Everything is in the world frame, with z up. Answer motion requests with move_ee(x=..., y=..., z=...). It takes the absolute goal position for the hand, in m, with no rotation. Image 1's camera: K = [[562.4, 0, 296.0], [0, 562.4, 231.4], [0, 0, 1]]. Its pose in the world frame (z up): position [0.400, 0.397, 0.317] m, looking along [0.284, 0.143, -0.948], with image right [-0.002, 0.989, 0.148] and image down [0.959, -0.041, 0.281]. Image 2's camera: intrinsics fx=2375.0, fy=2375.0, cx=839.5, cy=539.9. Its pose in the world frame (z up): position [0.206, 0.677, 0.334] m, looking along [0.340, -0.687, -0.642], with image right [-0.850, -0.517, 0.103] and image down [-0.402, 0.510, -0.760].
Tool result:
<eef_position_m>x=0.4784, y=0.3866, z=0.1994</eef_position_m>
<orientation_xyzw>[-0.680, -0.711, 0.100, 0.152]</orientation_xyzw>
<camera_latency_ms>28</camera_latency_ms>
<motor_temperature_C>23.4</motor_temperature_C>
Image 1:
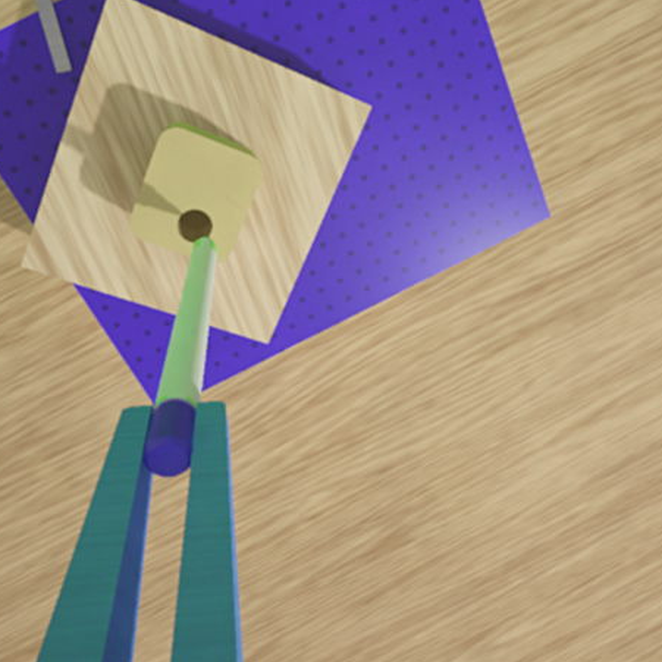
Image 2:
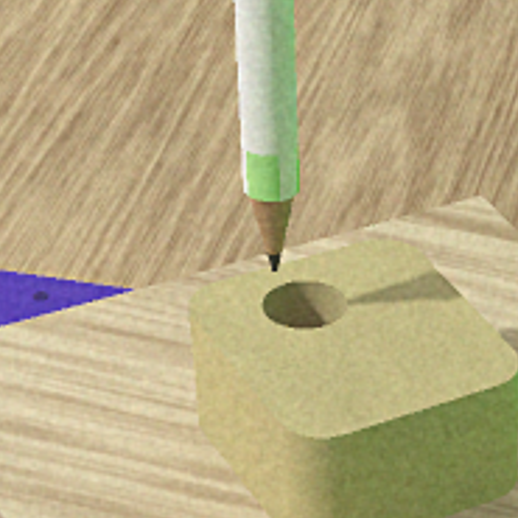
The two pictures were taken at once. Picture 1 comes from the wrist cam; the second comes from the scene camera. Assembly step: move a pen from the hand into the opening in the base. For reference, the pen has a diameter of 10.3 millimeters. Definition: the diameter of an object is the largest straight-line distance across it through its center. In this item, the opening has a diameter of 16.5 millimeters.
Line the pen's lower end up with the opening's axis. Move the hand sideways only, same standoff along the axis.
move_ee(x=0.4765, y=0.3809, z=0.1994)
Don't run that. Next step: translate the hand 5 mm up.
move_ee(x=0.4784, y=0.3866, z=0.2044)
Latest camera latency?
28 ms
